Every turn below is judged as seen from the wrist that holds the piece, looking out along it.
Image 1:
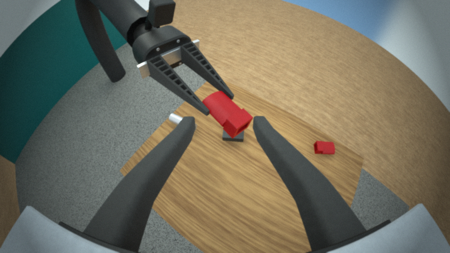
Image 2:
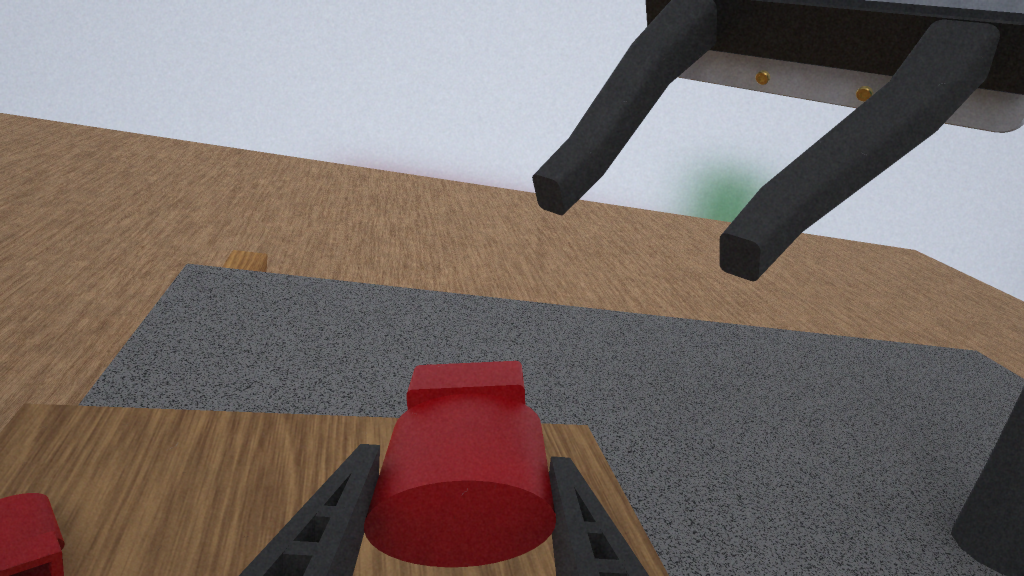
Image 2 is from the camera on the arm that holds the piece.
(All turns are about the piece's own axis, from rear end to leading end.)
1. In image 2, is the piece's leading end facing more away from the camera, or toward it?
away
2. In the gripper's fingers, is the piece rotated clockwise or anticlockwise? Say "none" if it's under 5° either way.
anticlockwise
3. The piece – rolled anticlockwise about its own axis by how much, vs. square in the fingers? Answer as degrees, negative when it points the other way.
7
